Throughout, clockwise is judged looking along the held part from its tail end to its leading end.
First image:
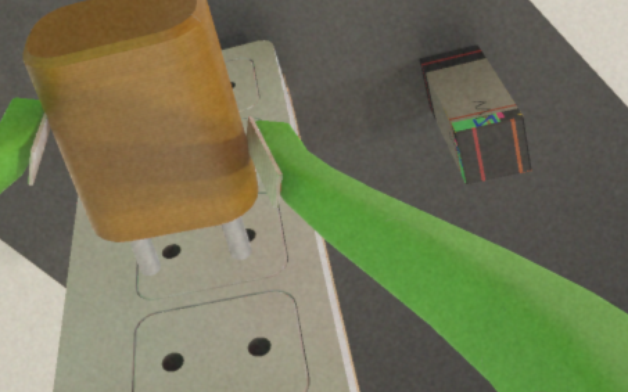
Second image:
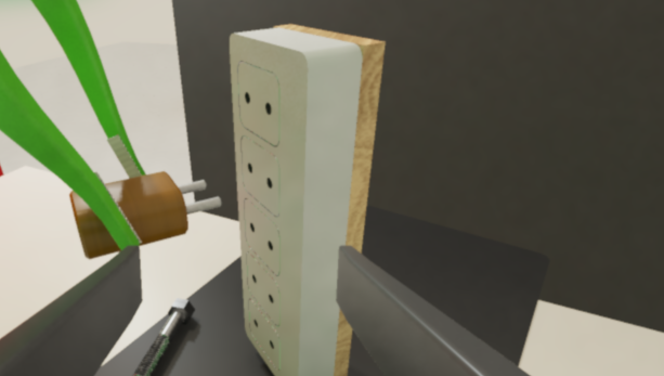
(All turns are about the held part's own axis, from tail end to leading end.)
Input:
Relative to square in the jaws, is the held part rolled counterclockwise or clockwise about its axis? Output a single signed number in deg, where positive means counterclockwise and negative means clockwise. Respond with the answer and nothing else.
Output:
0
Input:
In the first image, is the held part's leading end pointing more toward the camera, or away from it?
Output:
Away
